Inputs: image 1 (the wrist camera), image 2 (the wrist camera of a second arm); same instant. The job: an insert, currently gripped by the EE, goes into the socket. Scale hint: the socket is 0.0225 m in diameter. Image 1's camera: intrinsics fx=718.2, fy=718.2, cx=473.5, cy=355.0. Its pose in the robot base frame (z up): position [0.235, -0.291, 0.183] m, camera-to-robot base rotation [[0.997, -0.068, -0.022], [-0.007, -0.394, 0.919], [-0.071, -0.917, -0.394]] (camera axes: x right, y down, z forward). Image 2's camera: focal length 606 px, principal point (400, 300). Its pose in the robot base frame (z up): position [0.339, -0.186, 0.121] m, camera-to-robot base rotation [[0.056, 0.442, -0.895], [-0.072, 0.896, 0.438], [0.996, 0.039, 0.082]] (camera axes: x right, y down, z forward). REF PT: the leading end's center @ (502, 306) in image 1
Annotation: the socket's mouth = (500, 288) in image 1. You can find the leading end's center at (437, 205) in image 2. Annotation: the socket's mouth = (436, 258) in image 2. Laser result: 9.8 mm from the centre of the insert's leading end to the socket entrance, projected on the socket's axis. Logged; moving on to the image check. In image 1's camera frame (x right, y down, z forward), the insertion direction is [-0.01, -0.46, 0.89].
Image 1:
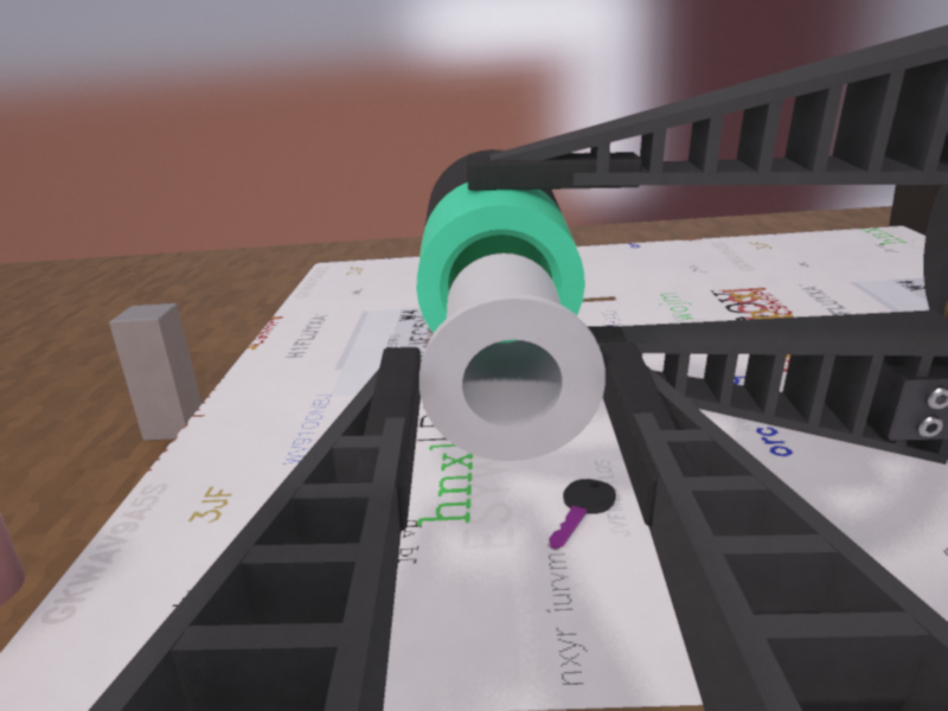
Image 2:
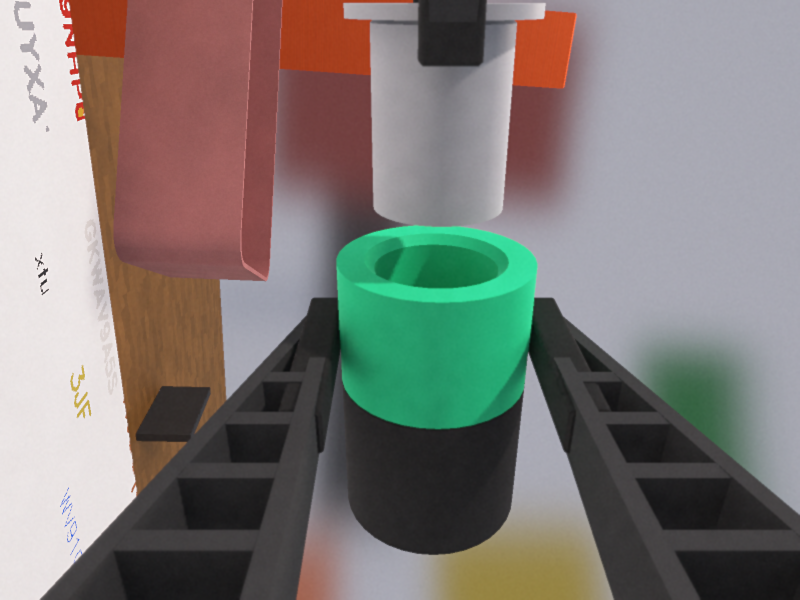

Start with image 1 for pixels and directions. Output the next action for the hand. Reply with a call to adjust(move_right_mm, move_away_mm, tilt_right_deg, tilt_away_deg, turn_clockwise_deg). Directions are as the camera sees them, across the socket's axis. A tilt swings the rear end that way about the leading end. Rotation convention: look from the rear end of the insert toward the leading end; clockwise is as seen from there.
adjust(0.0, 0.0, 0, 0, 0)
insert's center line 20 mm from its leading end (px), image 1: (508, 352)
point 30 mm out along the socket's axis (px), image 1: (508, 352)
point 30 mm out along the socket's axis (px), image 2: (441, 82)
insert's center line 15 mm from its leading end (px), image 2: (440, 116)
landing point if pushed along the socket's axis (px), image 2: (436, 258)
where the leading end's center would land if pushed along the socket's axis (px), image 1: (500, 288)
